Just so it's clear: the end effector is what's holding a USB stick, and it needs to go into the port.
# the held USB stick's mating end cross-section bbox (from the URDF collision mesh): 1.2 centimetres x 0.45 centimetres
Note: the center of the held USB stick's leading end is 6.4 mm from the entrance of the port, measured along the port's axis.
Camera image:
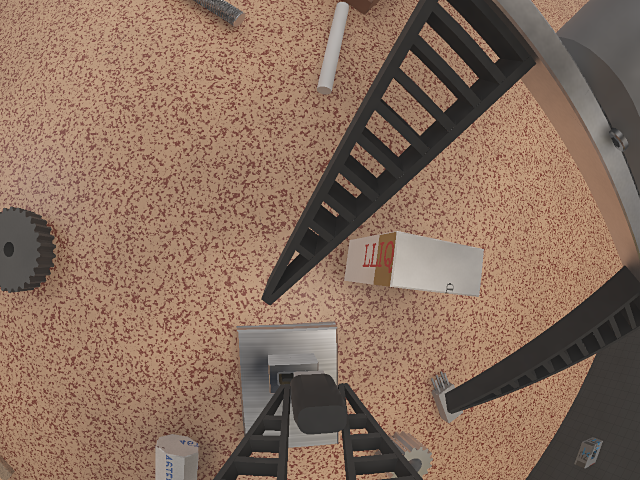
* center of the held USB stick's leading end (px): (308,376)
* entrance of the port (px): (294,378)
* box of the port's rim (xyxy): [278, 372, 309, 384]
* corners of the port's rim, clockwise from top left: (278,373), (308,372), (309,382), (279,384)
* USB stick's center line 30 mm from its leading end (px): (318,406)
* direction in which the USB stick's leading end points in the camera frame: [-0.13, 0.07, 0.99]
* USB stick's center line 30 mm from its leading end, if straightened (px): (320,406)
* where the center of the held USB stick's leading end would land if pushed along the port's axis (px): (306,371)
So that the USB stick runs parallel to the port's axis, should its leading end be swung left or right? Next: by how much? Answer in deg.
left, 1 deg
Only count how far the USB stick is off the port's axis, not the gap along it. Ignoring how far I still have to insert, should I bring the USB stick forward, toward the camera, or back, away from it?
I should bring it back.
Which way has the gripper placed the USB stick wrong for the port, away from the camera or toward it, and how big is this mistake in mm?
Toward the camera, 1 mm.
